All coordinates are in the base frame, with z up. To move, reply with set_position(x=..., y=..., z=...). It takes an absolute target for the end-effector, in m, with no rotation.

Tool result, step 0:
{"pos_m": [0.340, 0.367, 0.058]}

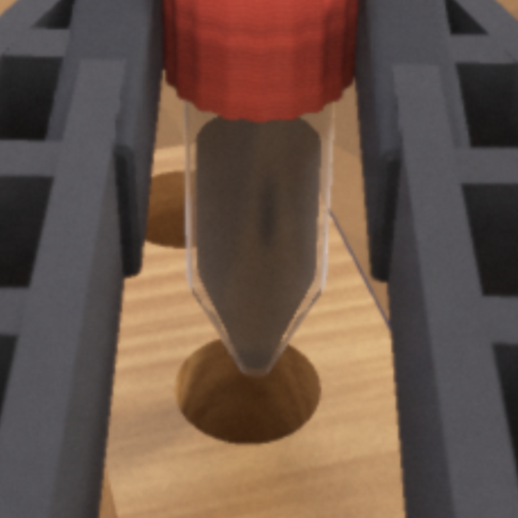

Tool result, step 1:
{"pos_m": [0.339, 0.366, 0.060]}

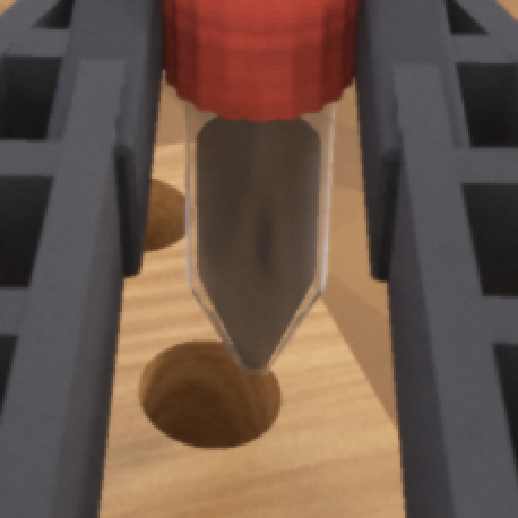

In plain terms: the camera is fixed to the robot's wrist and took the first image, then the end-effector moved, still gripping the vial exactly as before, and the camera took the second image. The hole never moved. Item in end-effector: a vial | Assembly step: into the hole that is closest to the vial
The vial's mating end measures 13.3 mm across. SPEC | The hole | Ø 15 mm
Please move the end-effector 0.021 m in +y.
set_position(x=0.339, y=0.387, z=0.060)
